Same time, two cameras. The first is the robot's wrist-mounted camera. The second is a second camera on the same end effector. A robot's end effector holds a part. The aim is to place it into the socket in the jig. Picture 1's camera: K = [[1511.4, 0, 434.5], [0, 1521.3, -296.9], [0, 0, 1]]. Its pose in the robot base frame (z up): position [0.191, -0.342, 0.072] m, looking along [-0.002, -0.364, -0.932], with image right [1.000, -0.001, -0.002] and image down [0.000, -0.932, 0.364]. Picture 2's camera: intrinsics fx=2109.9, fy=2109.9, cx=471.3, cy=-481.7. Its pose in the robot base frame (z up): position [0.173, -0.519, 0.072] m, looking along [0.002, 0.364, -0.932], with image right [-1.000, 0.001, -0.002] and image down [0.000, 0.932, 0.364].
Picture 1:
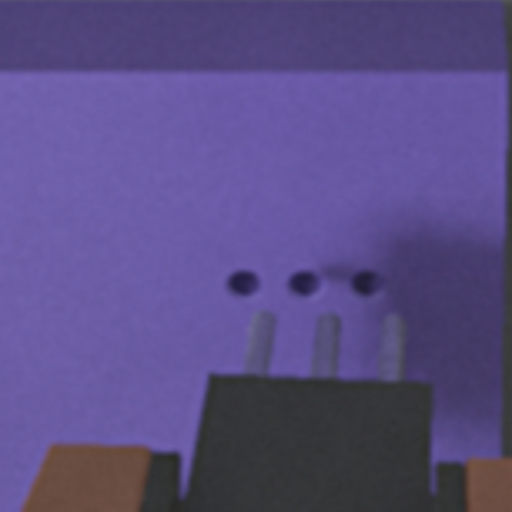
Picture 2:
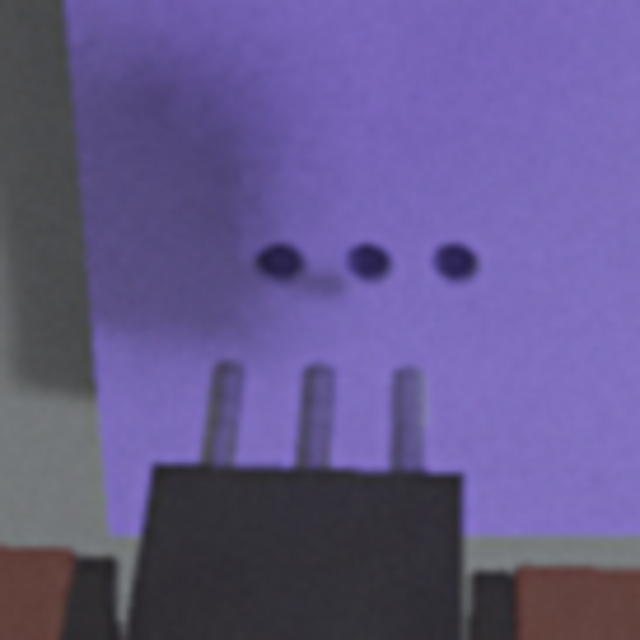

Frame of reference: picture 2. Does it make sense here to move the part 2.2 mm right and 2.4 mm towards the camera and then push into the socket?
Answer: Not yet. Swing the part's rear end 2 degrees towards the camera, pivoting on its tip. Twist it 3 degrees counterclockwise, as seen from its rear end. Then make that move, and slide it straight in.
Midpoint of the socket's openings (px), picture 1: (305, 286)
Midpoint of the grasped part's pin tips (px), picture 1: (328, 322)
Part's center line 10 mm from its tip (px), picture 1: (318, 420)
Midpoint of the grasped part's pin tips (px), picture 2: (319, 375)
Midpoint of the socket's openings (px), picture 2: (366, 264)
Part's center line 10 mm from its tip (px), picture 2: (306, 524)
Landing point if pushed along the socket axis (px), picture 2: (326, 295)
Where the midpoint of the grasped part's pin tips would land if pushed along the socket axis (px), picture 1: (334, 264)
